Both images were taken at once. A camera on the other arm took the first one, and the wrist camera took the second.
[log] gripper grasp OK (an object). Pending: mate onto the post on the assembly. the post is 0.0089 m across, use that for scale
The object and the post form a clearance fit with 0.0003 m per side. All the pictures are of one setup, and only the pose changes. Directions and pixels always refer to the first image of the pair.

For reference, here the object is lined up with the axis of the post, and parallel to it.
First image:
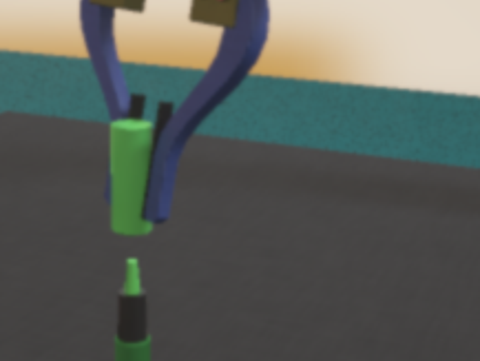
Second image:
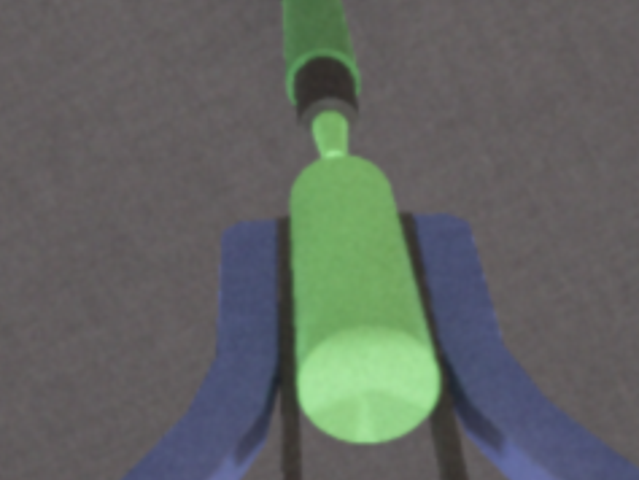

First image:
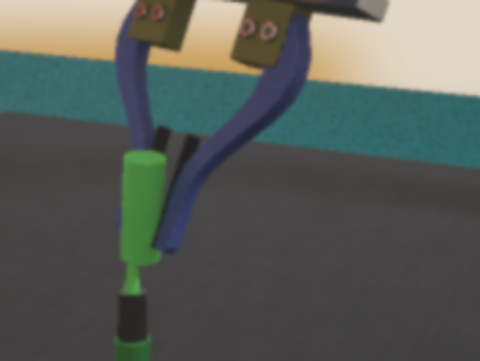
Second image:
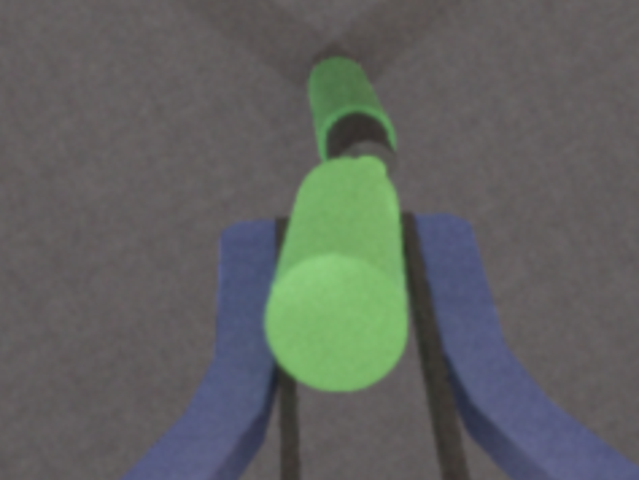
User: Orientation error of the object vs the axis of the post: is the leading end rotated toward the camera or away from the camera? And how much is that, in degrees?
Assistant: Away, 5.4°
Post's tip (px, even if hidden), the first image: (132, 260)
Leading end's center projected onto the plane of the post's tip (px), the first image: (139, 263)

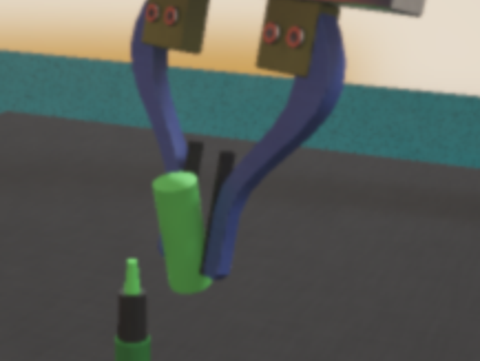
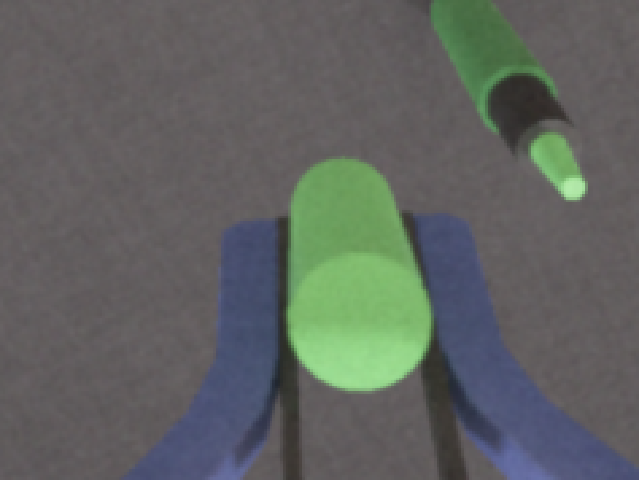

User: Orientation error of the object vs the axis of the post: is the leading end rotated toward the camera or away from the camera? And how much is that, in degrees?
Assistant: Away, 8.6°
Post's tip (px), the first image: (132, 260)
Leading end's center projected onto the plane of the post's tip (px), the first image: (190, 287)

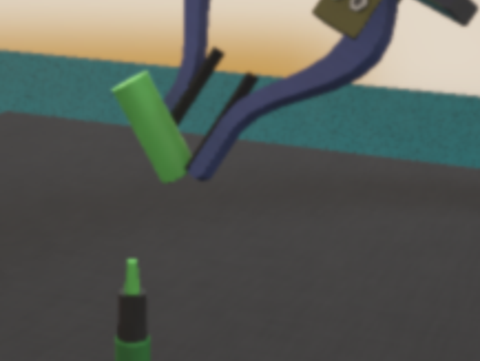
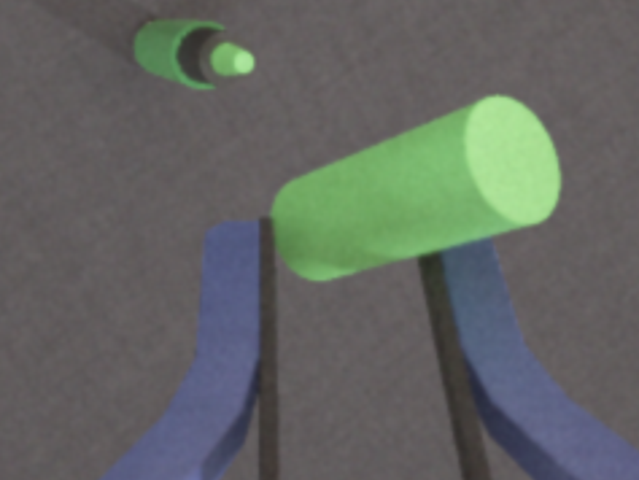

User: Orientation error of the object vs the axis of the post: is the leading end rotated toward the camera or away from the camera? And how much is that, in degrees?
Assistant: Toward, 4.5°
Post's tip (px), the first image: (132, 260)
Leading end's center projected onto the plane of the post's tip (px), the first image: (178, 248)

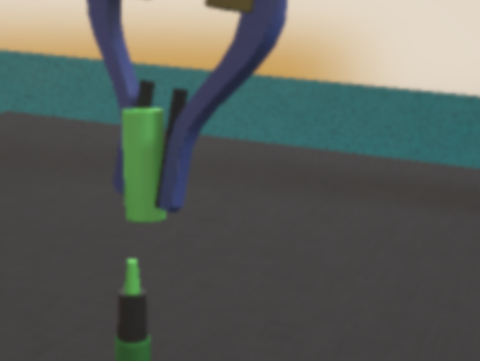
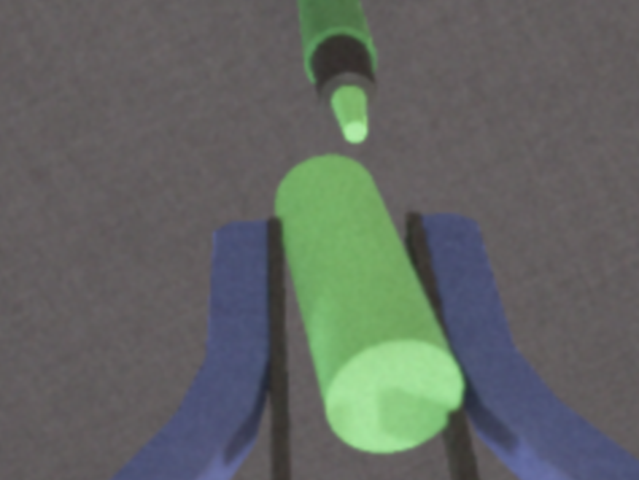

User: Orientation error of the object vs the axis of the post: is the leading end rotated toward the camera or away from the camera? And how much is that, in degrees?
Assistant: Toward, 7.8°
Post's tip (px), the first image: (132, 260)
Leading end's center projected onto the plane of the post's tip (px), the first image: (146, 263)
